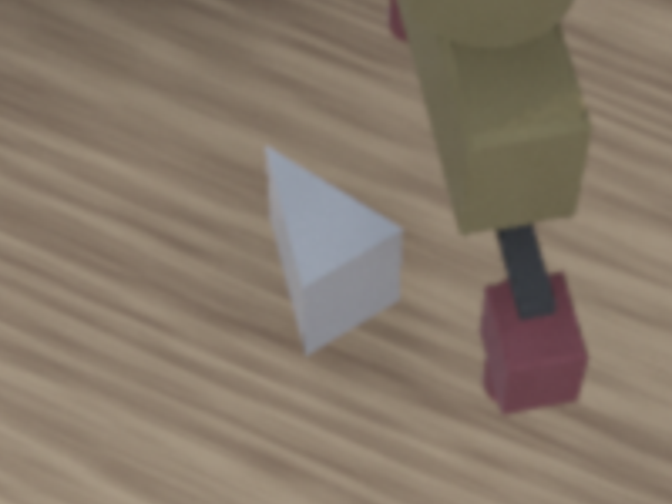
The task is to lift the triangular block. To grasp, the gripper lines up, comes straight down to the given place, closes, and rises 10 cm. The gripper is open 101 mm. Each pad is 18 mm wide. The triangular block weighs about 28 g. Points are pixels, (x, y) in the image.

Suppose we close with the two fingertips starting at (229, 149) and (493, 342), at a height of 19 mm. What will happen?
It's held firmly, and lifts cleanly.
